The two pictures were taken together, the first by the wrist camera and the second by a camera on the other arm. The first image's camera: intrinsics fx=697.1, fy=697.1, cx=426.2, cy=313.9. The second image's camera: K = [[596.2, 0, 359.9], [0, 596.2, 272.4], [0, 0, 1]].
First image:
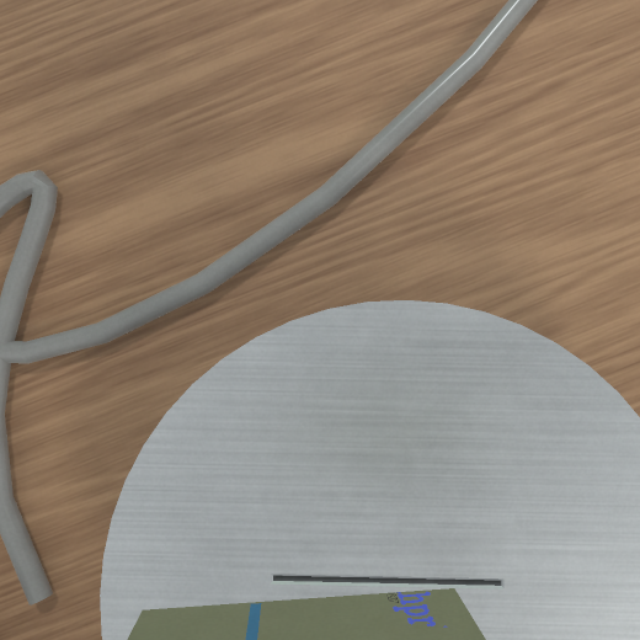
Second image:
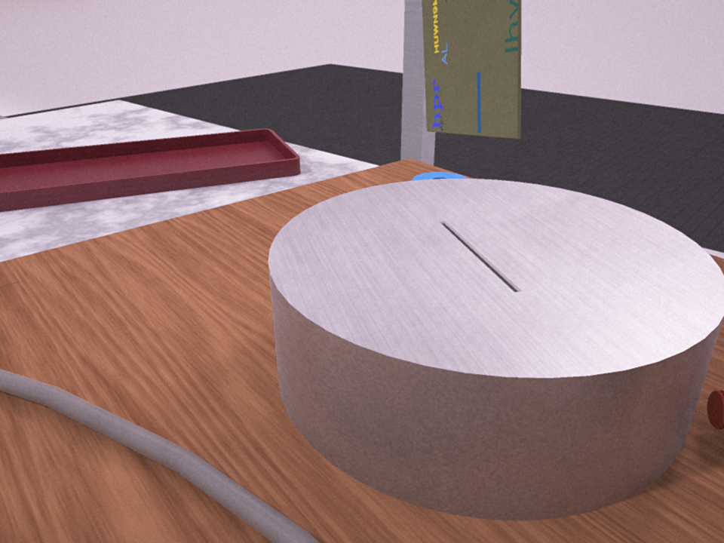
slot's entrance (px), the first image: [387, 581]
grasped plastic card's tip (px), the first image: [304, 600]
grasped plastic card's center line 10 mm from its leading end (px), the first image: [306, 624]
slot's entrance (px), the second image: [475, 252]
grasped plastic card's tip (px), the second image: [466, 134]
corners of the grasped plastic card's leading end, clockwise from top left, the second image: [428, 131], [431, 131], [517, 138], [514, 139]
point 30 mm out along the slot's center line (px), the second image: [483, 163]
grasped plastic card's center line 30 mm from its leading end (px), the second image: [464, 15]
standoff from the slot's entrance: 42.5 mm
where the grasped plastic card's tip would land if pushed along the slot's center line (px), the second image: [456, 273]
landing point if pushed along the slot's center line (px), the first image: [337, 528]
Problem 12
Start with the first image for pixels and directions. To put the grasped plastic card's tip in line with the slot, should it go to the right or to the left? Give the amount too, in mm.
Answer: right, 14.8 mm
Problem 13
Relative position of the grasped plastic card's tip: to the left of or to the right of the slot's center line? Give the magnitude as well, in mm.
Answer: left, 14.8 mm
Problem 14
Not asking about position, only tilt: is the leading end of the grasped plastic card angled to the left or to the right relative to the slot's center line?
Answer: left
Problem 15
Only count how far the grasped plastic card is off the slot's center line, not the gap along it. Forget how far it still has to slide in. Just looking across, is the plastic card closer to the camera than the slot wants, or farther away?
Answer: closer
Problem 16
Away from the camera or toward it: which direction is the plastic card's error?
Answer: Toward the camera.
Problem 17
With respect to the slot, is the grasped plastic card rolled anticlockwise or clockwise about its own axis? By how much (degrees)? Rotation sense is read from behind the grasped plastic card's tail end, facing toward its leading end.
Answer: anticlockwise, 1°
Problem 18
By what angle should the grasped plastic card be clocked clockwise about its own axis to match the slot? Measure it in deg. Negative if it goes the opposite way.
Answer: 1
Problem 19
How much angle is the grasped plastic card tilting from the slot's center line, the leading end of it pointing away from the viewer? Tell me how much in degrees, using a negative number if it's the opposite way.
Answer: 4
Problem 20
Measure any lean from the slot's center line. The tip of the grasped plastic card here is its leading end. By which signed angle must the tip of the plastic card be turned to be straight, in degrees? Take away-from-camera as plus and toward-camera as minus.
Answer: -4°
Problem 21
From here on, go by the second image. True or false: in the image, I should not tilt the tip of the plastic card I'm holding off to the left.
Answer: False
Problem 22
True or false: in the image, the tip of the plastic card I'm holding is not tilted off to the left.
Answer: True
